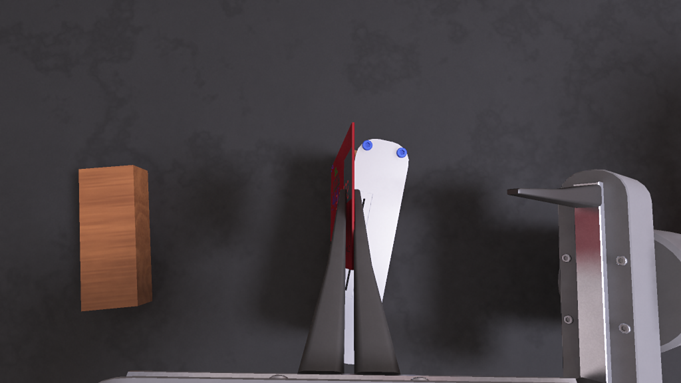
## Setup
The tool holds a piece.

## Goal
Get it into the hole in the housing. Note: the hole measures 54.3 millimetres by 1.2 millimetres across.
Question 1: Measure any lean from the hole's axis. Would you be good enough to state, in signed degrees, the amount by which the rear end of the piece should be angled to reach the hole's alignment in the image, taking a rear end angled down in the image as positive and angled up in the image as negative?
+2°

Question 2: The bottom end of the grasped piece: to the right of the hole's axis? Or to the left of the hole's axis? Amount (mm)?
14 mm left

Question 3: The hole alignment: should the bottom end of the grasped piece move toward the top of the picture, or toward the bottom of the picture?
down

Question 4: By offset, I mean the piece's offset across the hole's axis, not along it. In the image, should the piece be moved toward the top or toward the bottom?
Bottom

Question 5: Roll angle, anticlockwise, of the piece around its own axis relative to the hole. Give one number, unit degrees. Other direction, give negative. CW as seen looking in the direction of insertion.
11

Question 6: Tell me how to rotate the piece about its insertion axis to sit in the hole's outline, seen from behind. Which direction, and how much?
Clockwise, 11 degrees

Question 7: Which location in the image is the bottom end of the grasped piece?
[331, 215]

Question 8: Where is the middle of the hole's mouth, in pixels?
[355, 243]

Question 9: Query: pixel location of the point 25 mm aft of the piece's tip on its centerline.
[336, 211]

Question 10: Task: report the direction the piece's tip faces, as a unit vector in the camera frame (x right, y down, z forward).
[-0.11, 0.15, 0.98]

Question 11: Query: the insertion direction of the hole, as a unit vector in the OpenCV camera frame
[-0.04, 0.12, 0.99]

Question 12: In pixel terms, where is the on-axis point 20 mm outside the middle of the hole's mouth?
[357, 244]

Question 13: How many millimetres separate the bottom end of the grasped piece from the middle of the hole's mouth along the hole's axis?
Can't tell exactly when looking along the axis: probably 0 to 18 mm. A side view would help.

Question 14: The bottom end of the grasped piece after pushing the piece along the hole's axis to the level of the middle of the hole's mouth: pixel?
[331, 216]

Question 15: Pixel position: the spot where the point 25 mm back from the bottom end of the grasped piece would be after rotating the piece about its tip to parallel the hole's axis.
[332, 212]
